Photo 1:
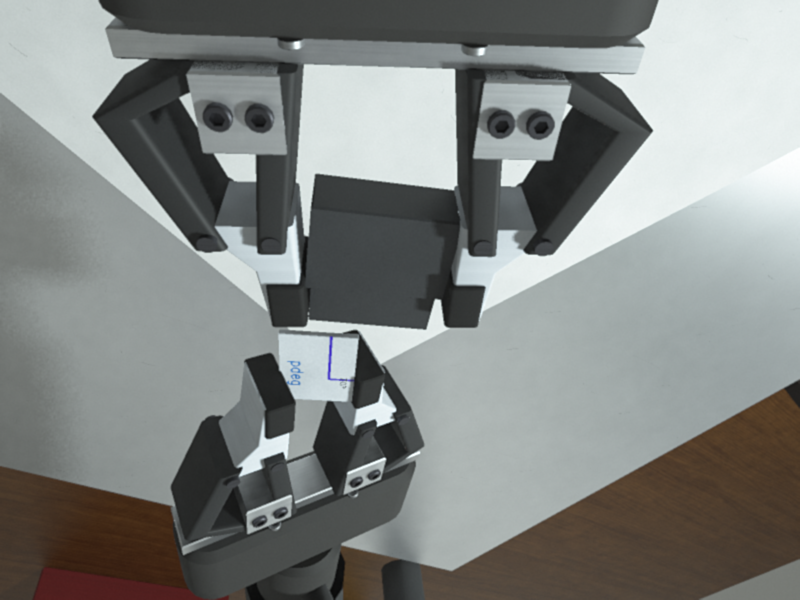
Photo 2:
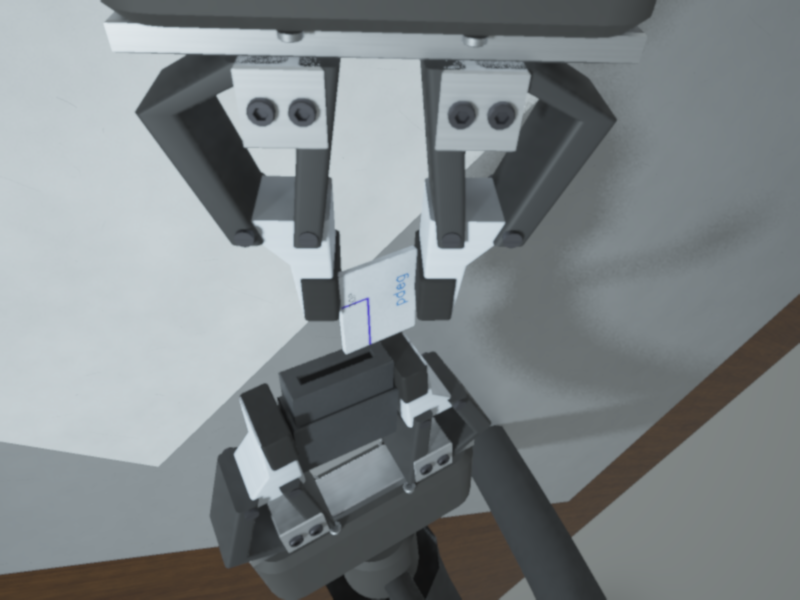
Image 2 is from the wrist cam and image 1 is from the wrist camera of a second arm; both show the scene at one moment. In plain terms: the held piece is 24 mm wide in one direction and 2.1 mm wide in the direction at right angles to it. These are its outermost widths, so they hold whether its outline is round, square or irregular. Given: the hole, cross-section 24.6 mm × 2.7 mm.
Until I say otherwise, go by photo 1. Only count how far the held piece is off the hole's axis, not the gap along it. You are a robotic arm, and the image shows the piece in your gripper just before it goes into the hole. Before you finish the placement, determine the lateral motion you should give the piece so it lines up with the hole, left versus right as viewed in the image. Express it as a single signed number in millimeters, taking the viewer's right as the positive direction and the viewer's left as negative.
+13.7 mm

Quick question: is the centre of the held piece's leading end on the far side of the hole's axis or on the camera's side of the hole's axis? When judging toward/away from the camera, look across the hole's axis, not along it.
Camera's side

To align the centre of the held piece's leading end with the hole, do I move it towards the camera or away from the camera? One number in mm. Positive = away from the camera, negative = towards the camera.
+3.4

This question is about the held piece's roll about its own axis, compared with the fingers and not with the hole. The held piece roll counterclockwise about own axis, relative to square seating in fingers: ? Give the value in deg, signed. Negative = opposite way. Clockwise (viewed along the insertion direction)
+27

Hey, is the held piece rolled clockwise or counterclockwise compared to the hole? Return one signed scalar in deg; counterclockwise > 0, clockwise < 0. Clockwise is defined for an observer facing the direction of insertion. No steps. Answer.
+1

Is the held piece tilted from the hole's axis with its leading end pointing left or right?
Left

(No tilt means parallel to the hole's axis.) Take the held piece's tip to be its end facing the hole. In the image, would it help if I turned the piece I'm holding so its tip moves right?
Yes

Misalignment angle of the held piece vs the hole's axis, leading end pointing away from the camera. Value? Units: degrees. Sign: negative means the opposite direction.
0
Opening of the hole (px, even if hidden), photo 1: (368, 310)
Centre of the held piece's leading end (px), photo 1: (319, 333)
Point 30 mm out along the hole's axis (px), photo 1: (356, 373)
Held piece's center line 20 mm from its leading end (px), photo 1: (317, 375)
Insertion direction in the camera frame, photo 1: [0.16, -0.72, -0.67]
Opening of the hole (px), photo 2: (336, 366)
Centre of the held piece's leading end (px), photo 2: (379, 337)
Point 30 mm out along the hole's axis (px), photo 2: (332, 298)
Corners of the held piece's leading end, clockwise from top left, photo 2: (343, 349), (410, 321), (414, 325), (346, 354)
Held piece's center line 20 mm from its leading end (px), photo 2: (377, 292)
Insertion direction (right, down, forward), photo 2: [-0.04, 0.72, 0.70]
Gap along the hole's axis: 9.2 mm
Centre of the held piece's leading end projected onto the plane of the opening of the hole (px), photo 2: (379, 356)
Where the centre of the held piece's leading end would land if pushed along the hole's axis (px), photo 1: (321, 312)
